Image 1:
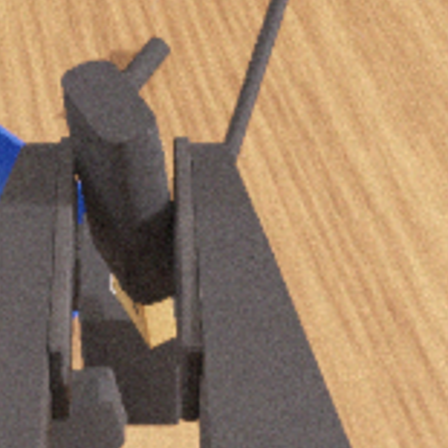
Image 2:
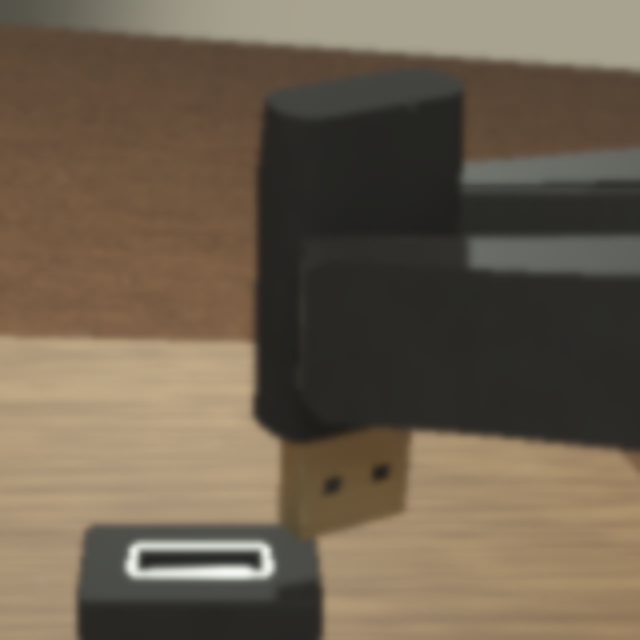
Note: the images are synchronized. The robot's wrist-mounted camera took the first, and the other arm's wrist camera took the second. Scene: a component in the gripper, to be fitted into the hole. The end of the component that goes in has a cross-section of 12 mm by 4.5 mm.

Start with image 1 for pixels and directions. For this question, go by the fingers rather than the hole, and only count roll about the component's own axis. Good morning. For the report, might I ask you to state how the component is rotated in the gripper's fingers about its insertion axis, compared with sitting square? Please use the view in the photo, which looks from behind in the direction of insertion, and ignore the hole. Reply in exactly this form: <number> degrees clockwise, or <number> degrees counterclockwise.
26 degrees counterclockwise

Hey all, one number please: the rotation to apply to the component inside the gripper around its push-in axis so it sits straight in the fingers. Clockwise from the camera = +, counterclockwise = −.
26°

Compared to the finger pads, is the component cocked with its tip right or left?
Right

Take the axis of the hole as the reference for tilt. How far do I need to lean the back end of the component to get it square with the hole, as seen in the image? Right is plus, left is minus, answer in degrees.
6°

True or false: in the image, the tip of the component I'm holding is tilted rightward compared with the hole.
True

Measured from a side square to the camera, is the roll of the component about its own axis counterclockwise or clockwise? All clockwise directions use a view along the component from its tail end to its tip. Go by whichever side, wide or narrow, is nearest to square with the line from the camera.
Counterclockwise

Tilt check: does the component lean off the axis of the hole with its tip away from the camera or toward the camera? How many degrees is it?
0 degrees

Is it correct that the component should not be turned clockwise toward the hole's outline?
No

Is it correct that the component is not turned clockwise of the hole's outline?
Yes

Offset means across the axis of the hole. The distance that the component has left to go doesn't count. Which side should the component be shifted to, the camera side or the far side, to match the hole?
The far side, 13.9 mm.

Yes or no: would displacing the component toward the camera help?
No

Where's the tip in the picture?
(145, 315)

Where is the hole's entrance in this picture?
(129, 261)

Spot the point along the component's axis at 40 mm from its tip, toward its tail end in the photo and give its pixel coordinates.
(109, 112)

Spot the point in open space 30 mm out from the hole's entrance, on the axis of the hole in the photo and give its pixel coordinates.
(124, 119)

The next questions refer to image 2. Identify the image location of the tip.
(341, 517)

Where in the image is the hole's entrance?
(199, 560)

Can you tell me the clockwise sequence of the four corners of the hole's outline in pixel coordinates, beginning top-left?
(135, 547), (264, 547), (266, 573), (133, 573)

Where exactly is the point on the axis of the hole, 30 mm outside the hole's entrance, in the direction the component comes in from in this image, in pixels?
(199, 263)

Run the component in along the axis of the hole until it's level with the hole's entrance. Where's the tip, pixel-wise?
(340, 548)

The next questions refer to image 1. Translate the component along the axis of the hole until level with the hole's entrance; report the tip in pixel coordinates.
(146, 329)
